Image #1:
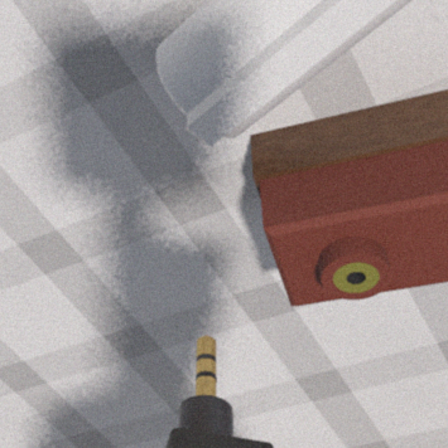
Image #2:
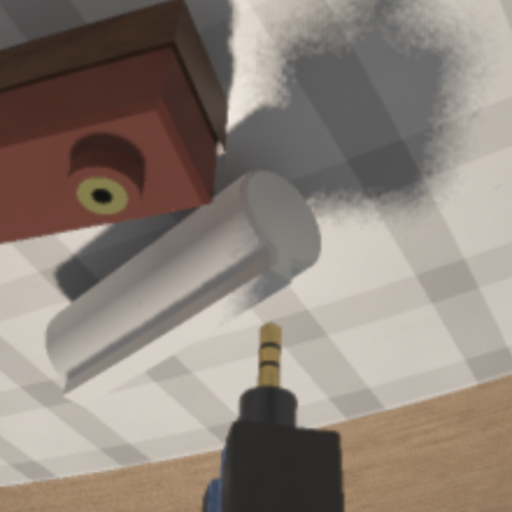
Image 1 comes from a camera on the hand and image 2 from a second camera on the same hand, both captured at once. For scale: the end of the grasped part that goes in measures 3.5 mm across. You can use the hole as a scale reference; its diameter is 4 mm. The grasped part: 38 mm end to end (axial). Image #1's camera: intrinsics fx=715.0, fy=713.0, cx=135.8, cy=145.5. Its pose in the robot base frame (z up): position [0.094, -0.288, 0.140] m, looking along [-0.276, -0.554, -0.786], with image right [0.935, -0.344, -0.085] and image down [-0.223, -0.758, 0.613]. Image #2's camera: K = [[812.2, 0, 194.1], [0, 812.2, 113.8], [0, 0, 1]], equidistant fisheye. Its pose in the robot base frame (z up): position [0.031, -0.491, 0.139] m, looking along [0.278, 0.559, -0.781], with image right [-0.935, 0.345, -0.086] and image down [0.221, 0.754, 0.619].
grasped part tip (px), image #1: [206, 339]
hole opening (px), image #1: [356, 277]
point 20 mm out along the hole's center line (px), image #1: [373, 360]
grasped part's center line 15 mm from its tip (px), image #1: [205, 415]
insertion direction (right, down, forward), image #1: [0.09, -0.61, 0.79]
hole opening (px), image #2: [102, 196]
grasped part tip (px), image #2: [270, 327]
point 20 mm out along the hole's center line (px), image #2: [81, 282]
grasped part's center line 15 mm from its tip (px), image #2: [268, 406]
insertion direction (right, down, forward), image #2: [0.09, -0.62, 0.78]
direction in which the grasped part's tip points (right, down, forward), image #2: [0.09, -0.62, 0.78]
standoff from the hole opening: 22.2 mm
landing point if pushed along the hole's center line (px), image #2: [273, 228]
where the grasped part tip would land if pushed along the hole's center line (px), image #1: [207, 249]
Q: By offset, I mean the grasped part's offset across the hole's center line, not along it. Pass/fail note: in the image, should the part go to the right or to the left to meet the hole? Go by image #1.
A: To the right
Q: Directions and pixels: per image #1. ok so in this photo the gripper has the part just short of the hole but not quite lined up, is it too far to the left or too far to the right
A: too far to the left
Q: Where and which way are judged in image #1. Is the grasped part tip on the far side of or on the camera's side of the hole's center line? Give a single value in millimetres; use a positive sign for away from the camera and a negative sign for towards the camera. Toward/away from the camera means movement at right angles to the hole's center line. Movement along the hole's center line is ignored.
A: -11.3
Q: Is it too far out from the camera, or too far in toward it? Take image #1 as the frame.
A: Too far in toward the camera, 11.3 mm.
